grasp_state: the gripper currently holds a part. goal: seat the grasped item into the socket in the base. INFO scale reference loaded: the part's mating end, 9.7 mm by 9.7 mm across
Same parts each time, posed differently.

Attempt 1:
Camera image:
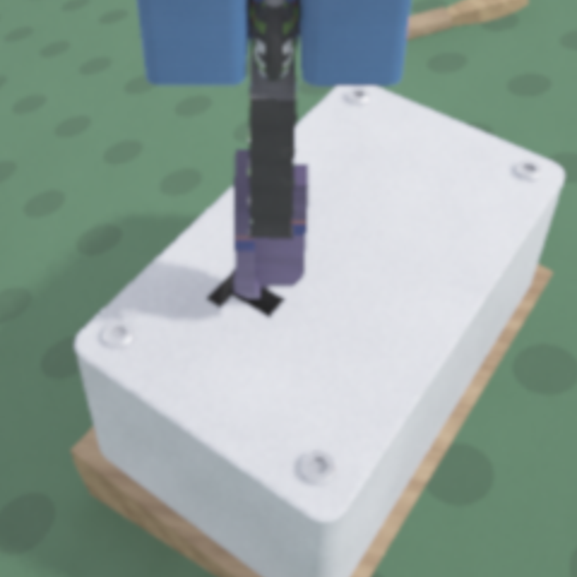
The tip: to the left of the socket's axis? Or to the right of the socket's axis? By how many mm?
right, 2.8 mm
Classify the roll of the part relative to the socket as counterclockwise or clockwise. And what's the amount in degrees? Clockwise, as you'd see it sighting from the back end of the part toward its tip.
counterclockwise, 35.4°
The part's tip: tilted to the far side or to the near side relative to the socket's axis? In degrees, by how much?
near side, 0.9°
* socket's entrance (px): (251,292)
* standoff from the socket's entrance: 6.0 mm

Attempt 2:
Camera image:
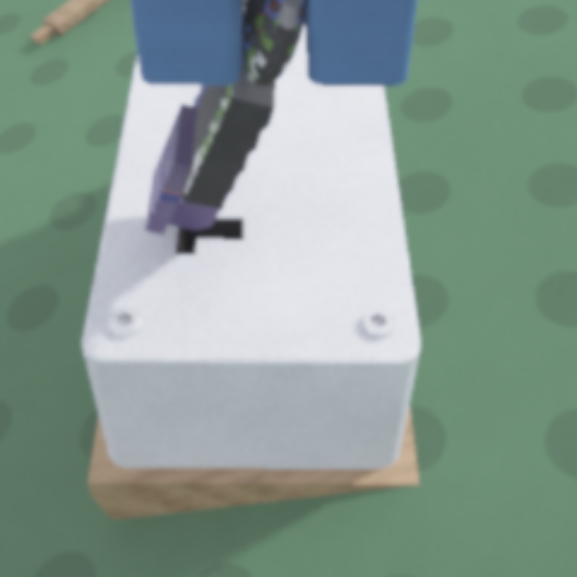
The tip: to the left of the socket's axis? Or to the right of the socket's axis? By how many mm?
left, 5.1 mm
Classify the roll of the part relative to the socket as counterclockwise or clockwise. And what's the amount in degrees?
0.0°
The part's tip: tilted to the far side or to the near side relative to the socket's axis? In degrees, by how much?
far side, 13.8°
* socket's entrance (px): (210,228)
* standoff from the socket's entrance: 1.8 mm

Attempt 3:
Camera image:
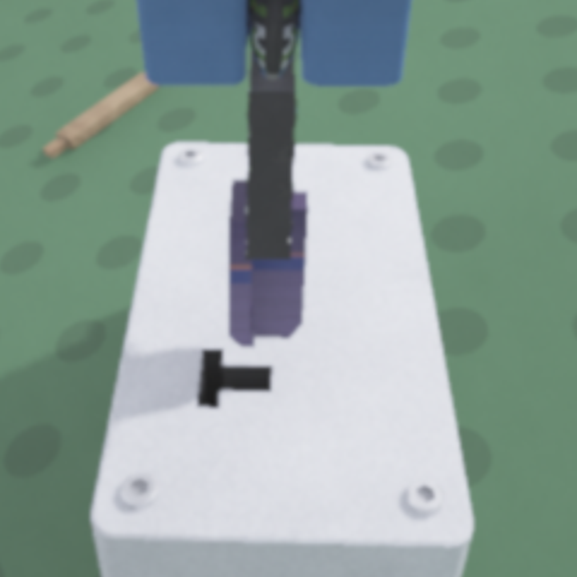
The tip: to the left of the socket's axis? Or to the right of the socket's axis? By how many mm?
right, 4.2 mm
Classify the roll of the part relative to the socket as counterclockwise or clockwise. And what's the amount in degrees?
counterclockwise, 0.9°
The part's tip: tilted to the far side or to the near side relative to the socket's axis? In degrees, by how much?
near side, 7.4°
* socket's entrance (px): (235,378)
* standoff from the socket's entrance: 6.0 mm

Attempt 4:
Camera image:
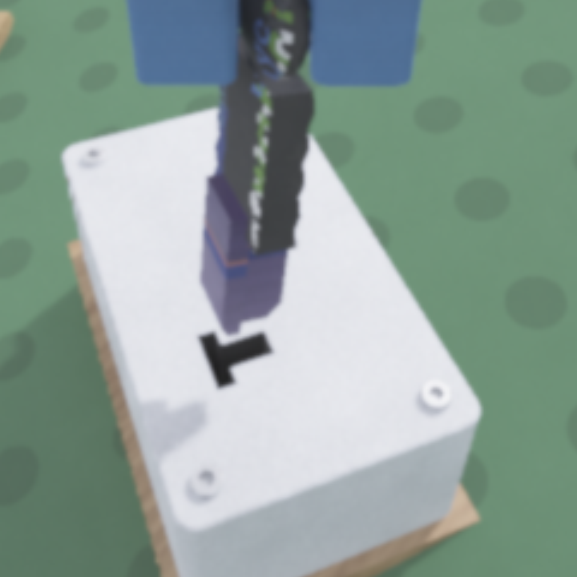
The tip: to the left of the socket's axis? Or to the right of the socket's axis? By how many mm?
right, 0.7 mm
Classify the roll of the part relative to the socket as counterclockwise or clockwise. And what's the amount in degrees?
clockwise, 0.8°
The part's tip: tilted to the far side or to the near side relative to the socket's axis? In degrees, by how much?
near side, 10.0°
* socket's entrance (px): (238,351)
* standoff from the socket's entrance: 12.0 mm

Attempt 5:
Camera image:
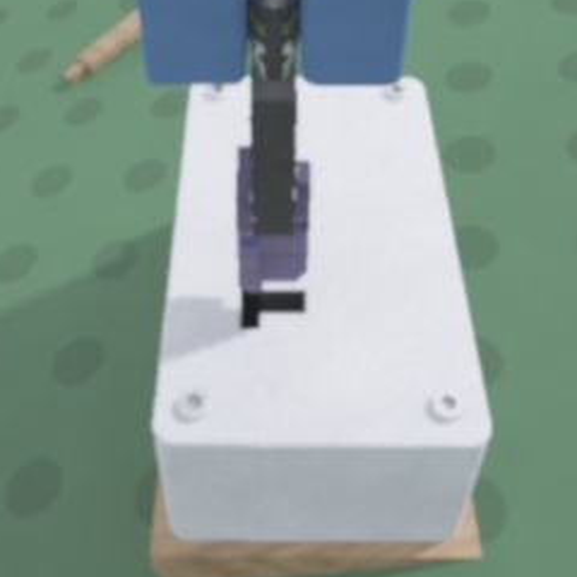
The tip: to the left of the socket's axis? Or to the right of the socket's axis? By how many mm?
0.0 mm
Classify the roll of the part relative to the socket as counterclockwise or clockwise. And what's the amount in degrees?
0.0°
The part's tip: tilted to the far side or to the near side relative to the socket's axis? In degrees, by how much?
0.0°
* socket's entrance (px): (273,301)
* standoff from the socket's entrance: 6.6 mm

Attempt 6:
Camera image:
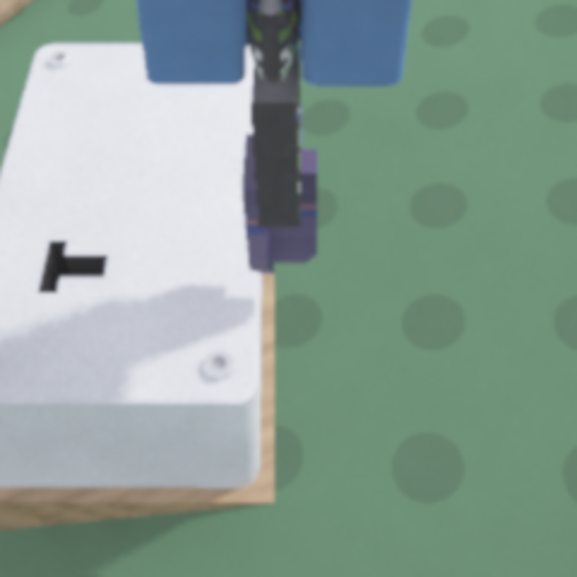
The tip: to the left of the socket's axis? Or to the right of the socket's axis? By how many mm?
right, 31.9 mm
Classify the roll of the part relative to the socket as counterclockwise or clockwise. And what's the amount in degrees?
clockwise, 1.7°
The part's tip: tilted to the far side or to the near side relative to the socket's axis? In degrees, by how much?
far side, 0.4°
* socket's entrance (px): (74,266)
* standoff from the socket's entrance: 8.3 mm

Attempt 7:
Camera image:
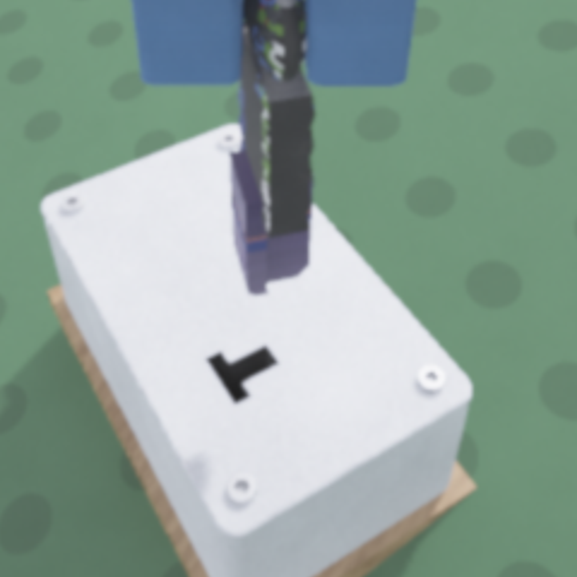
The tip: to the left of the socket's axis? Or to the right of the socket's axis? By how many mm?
right, 4.6 mm
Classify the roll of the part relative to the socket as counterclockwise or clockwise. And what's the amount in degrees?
clockwise, 16.9°
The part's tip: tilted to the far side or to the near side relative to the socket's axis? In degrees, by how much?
far side, 1.1°
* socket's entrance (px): (246,367)
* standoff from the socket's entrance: 22.1 mm

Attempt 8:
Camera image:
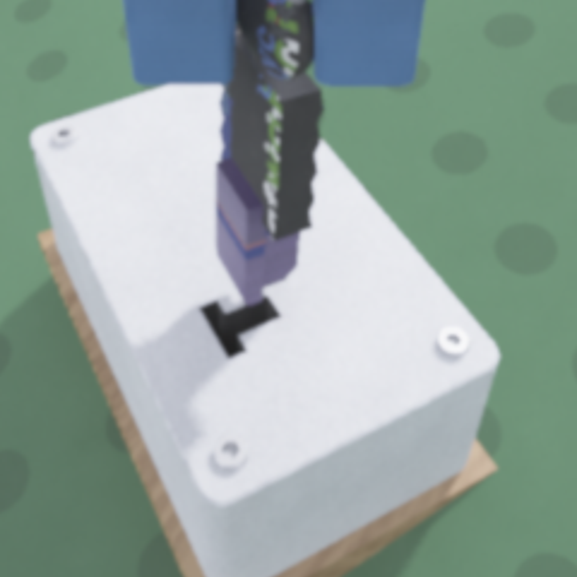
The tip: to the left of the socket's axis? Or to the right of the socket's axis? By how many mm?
right, 2.4 mm
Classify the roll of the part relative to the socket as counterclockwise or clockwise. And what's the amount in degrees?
clockwise, 1.5°
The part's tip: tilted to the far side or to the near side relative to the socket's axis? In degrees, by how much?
near side, 1.6°
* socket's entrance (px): (244,319)
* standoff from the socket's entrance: 3.0 mm
